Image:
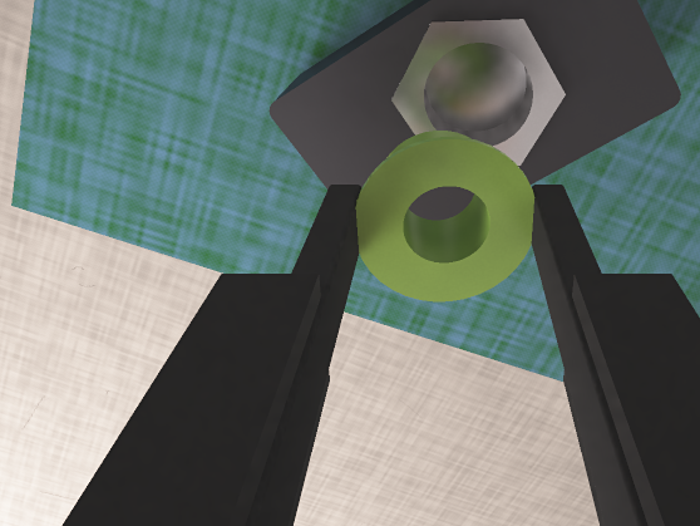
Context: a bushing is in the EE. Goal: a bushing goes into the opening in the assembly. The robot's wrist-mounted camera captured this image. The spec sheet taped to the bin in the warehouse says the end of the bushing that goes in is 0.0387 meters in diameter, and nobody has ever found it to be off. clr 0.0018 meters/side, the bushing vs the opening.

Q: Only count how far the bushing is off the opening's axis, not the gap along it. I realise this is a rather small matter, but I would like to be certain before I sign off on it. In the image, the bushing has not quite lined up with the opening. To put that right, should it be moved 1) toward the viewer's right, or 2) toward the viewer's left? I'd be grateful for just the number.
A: 1
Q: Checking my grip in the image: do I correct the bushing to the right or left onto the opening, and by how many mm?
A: Right, 16.1 mm
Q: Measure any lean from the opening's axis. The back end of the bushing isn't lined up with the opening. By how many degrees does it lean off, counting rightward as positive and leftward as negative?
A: +6.4°
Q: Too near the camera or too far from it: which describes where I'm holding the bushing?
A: Too far from it.
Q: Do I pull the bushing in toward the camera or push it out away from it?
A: Pull it in toward the camera, 15.1 mm.
